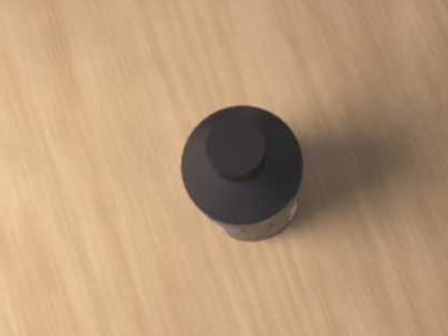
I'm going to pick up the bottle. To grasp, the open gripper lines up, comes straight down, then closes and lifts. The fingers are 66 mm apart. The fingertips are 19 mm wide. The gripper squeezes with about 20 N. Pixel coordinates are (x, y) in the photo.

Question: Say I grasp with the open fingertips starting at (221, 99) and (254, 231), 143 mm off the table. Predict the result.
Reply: It's held firmly, and lifts cleanly.
